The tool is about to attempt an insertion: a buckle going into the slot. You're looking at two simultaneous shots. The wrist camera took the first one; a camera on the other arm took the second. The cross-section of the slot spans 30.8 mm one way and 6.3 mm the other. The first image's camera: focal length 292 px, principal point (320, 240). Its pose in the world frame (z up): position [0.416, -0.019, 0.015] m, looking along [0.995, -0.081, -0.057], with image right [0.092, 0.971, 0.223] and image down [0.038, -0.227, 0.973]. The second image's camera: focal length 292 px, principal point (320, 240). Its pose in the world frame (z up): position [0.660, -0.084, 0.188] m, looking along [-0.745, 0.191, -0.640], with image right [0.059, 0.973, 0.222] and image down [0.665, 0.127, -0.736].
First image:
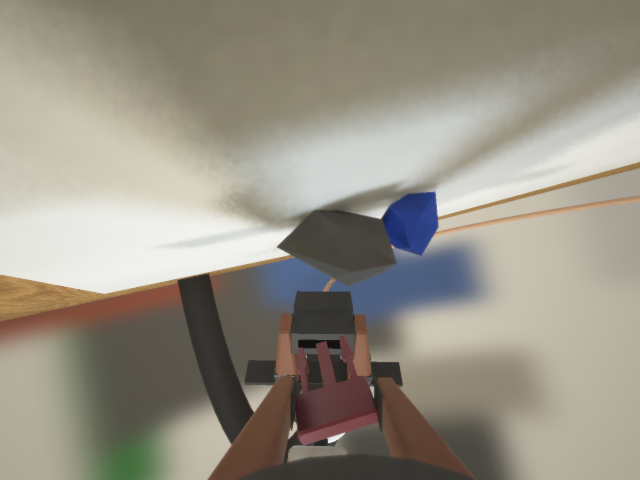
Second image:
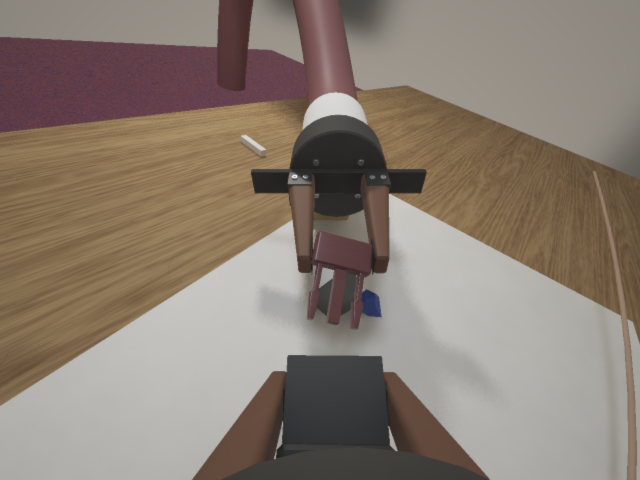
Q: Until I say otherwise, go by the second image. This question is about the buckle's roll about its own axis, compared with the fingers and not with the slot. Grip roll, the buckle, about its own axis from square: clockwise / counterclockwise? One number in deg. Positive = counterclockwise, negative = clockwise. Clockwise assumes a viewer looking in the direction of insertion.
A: 13.5
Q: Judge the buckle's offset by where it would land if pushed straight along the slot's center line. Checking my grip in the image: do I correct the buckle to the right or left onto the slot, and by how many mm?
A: Right, 0.7 mm
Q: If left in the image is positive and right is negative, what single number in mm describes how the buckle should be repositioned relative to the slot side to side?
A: -0.7 mm
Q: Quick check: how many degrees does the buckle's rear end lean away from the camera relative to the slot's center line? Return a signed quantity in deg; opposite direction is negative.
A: -5.9
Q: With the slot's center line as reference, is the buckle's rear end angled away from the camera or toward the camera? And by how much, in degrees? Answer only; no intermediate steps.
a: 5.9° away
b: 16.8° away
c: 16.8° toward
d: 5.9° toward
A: d
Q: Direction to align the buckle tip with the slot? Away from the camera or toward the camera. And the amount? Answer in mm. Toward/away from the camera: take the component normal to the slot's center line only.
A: toward, 12.0 mm
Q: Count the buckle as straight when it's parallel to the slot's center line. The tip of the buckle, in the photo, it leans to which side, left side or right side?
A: left
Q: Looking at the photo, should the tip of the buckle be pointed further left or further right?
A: It should be pointed further right.
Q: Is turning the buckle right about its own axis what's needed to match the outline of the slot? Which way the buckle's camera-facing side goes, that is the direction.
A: no
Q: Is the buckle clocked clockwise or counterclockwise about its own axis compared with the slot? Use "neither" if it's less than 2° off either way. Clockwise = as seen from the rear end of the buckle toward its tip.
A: counterclockwise
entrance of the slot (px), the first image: (322, 344)
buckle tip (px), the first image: (321, 345)
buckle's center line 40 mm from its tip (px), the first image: (335, 410)
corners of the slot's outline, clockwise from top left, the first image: (297, 339), (347, 340), (347, 348), (298, 348)
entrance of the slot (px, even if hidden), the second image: (334, 358)
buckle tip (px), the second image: (332, 324)
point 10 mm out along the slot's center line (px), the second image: (333, 335)
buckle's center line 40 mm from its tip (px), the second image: (343, 252)
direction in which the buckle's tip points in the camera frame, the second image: [-0.17, 0.89, -0.41]
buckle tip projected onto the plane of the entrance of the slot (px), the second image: (332, 362)
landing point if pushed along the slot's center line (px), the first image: (322, 327)
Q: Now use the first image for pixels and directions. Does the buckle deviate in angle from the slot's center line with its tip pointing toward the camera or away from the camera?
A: toward
